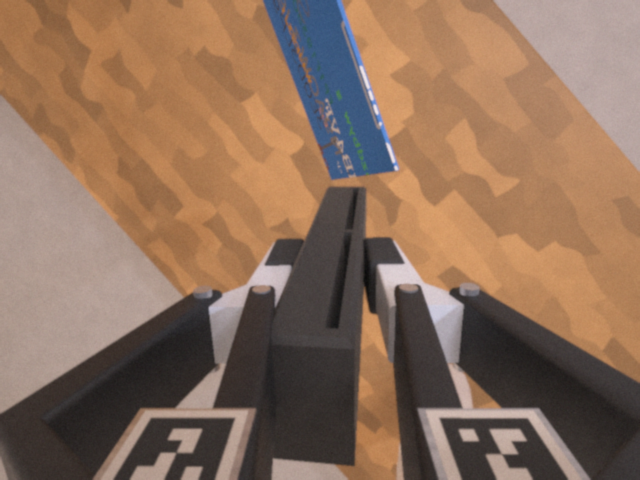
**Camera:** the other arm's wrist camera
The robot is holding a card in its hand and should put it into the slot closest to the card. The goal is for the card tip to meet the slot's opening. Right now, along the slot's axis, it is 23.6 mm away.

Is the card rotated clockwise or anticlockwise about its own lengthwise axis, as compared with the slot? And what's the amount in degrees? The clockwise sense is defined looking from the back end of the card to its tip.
Anticlockwise, 24 deg
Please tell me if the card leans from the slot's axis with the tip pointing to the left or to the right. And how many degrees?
Right, 20 deg
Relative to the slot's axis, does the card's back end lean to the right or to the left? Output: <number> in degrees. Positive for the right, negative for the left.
-20
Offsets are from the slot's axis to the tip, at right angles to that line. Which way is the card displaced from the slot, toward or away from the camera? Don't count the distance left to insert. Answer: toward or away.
away
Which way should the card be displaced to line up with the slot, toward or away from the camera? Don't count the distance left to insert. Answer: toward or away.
toward
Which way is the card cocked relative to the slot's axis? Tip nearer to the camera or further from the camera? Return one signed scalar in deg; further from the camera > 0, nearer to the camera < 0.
-9
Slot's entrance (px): (341, 268)
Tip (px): (357, 176)
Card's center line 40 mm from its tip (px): (304, 32)
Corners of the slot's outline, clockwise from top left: (344, 231), (352, 231), (338, 328), (324, 328)
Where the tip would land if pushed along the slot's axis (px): (357, 252)
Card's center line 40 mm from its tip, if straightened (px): (357, 13)
